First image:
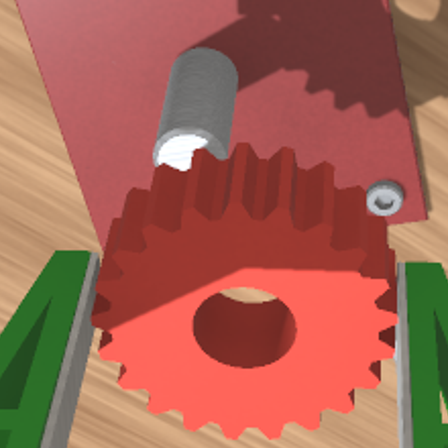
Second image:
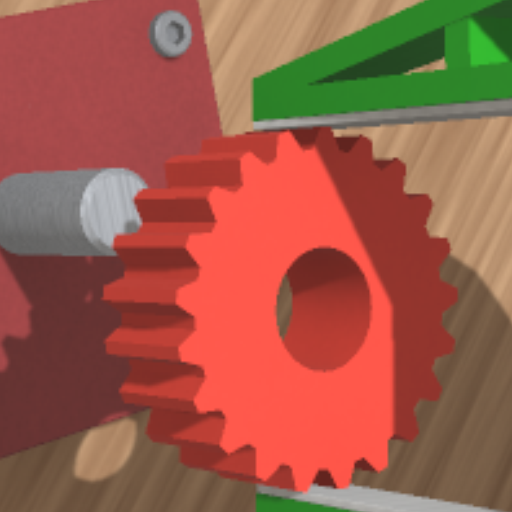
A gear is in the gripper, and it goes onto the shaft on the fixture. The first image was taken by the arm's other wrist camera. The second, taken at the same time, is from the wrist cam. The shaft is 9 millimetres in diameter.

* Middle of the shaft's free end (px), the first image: (189, 161)
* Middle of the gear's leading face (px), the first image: (251, 264)
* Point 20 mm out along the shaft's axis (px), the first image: (171, 263)
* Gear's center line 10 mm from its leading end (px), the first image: (245, 323)
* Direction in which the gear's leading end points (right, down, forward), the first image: [0.02, -0.56, 0.83]
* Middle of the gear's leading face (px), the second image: (246, 305)
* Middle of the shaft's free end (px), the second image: (121, 212)
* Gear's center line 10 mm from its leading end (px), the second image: (317, 308)
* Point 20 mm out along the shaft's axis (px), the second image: (241, 209)
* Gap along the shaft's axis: 20.1 mm
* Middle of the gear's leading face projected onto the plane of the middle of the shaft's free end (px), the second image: (125, 298)
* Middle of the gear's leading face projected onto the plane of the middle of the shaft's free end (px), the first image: (261, 161)

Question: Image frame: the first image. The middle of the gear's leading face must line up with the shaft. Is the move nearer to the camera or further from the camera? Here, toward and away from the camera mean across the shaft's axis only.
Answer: Further

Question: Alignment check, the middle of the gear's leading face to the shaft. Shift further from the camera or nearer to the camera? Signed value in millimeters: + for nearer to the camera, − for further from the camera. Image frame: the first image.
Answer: -1.5

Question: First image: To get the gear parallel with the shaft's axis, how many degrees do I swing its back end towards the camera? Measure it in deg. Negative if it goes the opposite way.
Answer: -1

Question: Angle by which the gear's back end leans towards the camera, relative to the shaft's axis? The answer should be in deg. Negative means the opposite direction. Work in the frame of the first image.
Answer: +1
